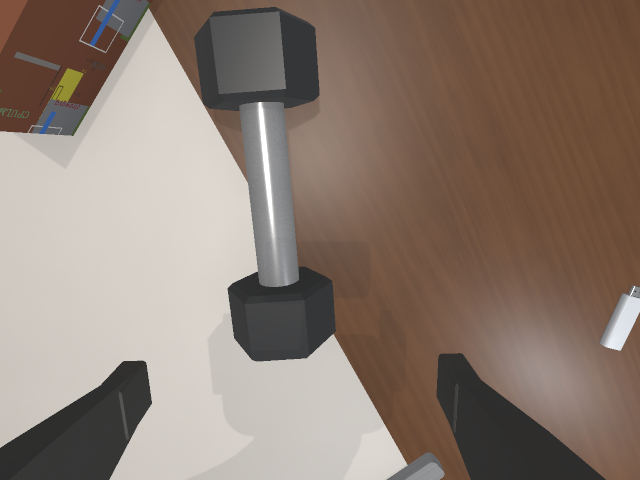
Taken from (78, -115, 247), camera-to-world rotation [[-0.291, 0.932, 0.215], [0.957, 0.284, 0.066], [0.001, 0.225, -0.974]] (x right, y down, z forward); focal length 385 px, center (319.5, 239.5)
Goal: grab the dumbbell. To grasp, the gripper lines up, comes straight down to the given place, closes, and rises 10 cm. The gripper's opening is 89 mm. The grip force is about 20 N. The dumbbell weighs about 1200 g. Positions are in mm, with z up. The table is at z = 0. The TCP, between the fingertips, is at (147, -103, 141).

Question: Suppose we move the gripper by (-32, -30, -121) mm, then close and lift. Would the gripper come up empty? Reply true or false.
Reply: false
